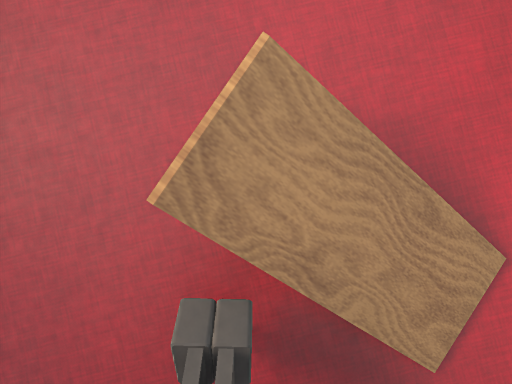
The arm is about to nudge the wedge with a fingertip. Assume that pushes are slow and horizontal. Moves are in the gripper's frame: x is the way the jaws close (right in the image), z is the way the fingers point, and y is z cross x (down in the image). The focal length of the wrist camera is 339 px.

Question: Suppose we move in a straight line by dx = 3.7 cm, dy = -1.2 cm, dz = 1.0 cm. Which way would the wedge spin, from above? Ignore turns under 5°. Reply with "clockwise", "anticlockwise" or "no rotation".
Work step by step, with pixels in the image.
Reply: The push goes from (217, 319) to (335, 272).
In the image, it goes mostly right.
The center of mass is at (315, 206).
The push's line passes below the center of mass.
Pushing right, below the center of mass, turns it counterclockwise.
Answer: anticlockwise

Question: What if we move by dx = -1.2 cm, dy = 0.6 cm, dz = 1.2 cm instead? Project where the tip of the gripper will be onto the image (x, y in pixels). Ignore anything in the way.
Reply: (188, 297)

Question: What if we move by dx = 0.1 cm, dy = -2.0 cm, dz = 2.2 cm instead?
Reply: (225, 226)

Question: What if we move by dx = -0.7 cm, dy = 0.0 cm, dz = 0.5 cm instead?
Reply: (198, 306)

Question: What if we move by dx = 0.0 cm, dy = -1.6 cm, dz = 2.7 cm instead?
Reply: (223, 223)

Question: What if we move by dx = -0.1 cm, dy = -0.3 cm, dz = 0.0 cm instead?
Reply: (215, 313)

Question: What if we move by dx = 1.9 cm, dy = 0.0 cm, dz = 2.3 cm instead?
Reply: (275, 265)
